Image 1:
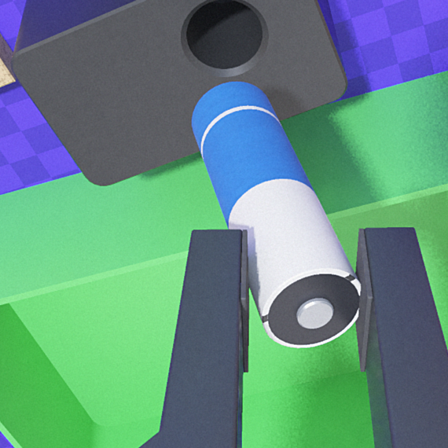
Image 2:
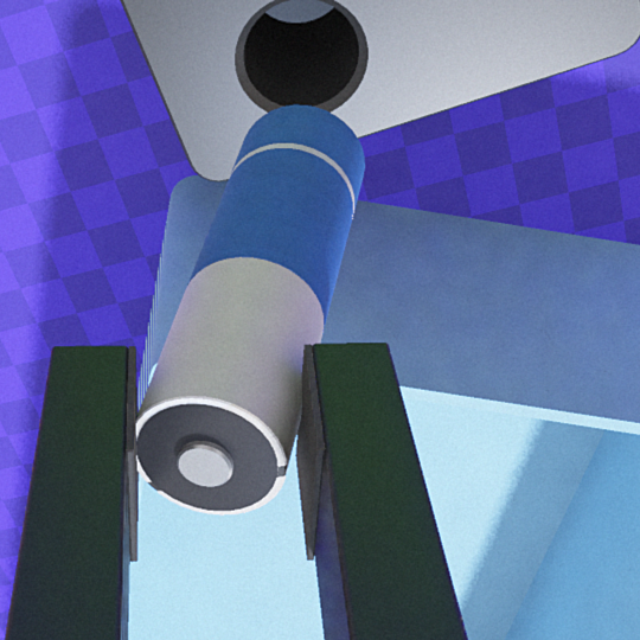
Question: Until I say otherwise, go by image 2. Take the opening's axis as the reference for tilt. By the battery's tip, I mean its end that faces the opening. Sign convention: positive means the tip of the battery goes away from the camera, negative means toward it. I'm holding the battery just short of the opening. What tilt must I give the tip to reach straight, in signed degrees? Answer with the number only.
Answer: 2

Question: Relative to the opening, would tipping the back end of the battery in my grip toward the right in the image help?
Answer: Yes

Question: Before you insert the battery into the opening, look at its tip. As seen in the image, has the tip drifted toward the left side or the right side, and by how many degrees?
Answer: The right side, 11 degrees

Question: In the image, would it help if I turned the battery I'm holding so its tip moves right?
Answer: No
